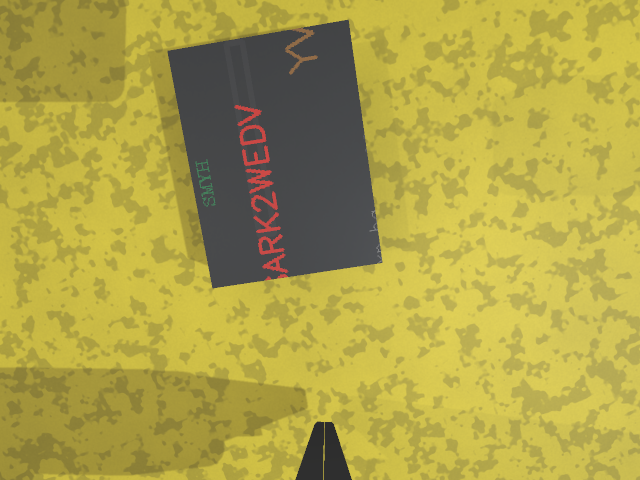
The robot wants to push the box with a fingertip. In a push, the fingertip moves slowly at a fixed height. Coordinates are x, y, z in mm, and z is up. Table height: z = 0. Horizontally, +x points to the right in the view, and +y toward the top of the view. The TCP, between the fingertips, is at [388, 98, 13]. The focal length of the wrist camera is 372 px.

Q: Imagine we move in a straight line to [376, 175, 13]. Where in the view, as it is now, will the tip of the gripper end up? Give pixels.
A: [285, 191]

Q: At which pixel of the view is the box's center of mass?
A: [281, 163]

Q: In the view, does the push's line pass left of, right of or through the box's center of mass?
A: Through it

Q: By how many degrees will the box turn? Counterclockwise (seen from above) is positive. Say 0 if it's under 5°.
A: 0

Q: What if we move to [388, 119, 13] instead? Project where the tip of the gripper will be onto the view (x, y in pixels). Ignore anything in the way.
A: [324, 366]
